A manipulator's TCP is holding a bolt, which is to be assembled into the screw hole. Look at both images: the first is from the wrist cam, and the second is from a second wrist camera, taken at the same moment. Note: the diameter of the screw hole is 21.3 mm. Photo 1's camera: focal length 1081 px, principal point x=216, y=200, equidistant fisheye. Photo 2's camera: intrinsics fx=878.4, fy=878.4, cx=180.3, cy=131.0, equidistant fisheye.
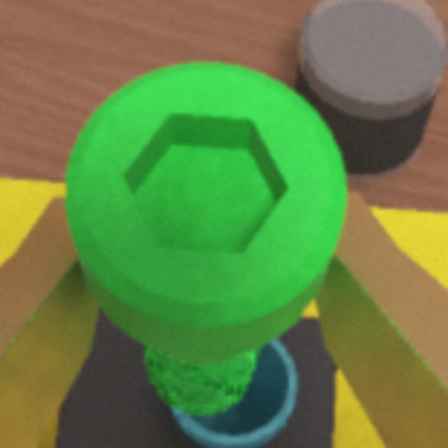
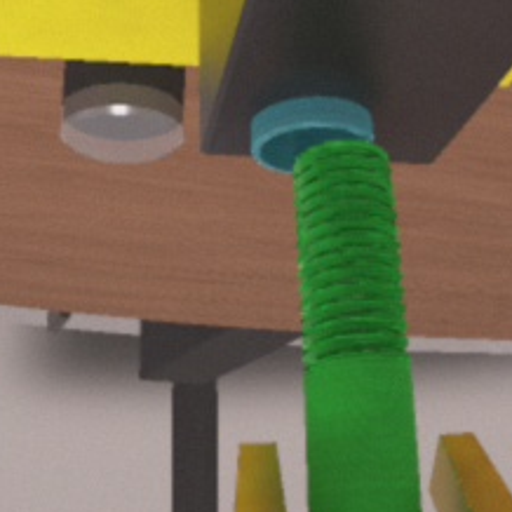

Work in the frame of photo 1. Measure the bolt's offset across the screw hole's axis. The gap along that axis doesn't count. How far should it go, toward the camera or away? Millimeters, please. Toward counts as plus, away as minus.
+2.7 mm
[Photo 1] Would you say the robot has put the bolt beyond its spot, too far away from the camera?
Yes
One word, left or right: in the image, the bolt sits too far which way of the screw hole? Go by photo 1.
left
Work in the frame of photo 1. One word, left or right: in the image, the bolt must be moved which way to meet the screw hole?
right
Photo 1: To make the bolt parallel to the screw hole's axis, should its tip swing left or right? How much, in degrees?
right, 1°
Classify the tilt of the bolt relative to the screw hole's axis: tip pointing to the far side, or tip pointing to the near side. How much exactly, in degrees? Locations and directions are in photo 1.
far side, 7°
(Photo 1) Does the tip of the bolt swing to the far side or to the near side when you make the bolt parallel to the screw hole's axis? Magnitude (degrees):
near side, 7°
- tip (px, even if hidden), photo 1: x=200, y=365
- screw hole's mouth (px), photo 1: x=232, y=381
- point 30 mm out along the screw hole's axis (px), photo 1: x=236, y=323
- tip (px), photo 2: x=340, y=162
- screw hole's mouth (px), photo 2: x=312, y=151
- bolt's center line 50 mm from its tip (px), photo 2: x=359, y=407
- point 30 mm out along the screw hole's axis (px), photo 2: x=321, y=299
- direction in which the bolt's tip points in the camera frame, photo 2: [0.02, -0.84, 0.55]
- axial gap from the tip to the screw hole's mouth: 1.2 mm
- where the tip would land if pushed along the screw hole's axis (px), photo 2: x=340, y=157
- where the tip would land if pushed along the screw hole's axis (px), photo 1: x=200, y=367
